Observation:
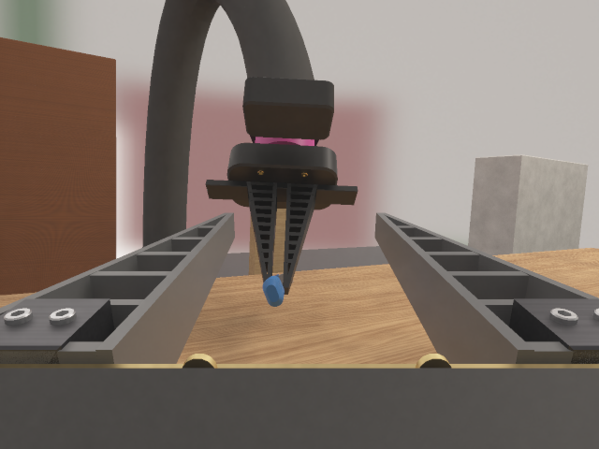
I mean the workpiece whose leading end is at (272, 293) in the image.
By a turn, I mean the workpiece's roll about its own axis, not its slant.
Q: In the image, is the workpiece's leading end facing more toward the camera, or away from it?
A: toward
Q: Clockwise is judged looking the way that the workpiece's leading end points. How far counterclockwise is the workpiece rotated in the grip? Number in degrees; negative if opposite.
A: -24
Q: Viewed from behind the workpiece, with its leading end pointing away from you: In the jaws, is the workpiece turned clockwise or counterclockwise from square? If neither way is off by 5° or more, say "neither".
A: clockwise
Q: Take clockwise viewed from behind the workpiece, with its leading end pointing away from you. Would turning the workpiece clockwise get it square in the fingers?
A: no
